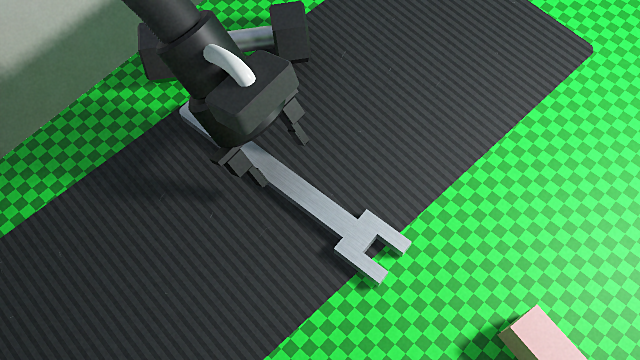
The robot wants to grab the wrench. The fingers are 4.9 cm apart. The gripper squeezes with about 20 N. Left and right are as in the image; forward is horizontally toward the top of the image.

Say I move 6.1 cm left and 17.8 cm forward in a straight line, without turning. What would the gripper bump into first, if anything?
The dumbbell
